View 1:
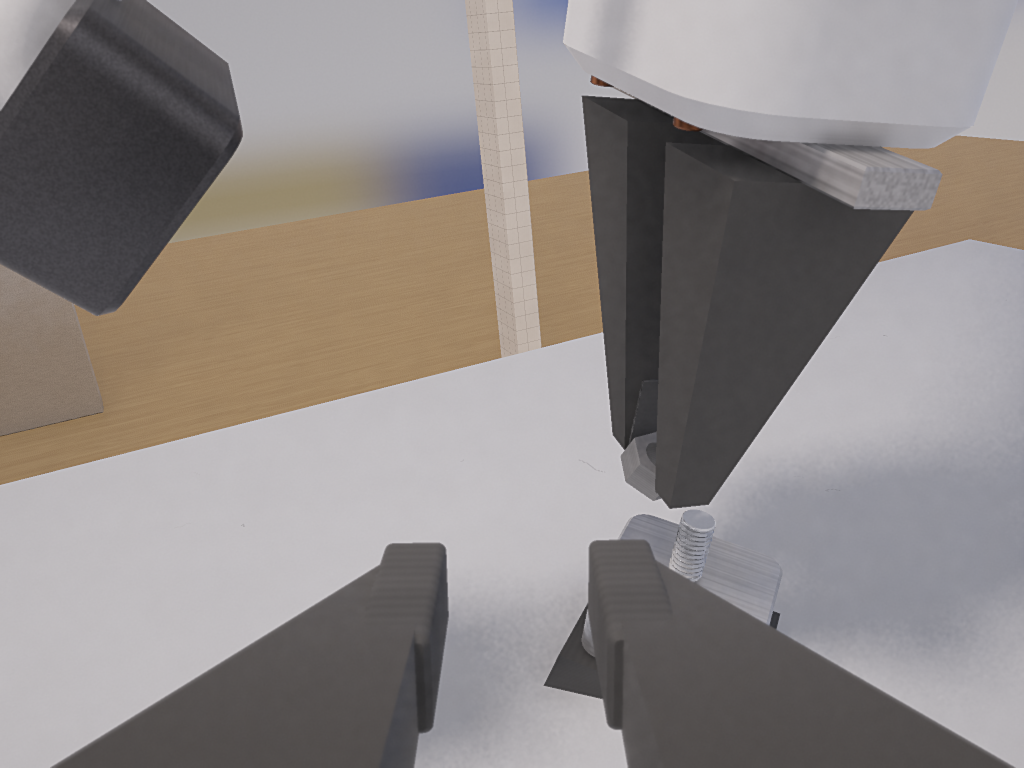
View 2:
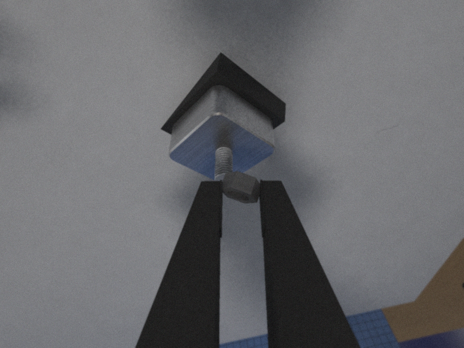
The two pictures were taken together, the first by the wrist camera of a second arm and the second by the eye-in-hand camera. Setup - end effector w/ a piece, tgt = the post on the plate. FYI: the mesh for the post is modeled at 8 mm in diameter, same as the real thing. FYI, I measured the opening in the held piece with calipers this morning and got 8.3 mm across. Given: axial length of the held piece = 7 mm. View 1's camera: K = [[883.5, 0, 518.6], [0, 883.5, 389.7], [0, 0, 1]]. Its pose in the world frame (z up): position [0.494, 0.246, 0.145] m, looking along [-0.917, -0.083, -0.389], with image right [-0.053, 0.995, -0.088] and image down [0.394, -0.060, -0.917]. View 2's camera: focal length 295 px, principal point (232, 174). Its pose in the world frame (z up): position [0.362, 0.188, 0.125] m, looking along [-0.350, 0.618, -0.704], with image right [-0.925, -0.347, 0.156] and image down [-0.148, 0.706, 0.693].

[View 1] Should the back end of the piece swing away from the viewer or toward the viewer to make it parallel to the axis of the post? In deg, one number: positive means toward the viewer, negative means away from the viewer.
-9
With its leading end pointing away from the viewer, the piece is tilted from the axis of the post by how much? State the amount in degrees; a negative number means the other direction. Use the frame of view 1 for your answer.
9
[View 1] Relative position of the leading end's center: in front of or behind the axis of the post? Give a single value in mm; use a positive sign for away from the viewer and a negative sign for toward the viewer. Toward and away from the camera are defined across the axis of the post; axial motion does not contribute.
0
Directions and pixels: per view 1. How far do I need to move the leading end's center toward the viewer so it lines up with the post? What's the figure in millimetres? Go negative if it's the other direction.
0
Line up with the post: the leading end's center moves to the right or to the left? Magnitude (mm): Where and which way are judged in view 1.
right, 13 mm
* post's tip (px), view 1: (699, 519)
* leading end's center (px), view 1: (646, 475)
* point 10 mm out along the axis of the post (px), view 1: (709, 482)
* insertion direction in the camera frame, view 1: [-0.12, 0.87, 0.47]
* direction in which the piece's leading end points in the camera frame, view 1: [-0.42, 0.66, 0.62]
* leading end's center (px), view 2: (243, 179)
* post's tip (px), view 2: (223, 179)
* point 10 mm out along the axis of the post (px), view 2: (223, 200)
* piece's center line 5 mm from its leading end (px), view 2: (239, 191)
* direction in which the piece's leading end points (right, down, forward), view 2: [0.32, -0.88, 0.36]
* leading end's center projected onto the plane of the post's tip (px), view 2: (243, 164)
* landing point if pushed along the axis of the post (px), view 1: (640, 502)
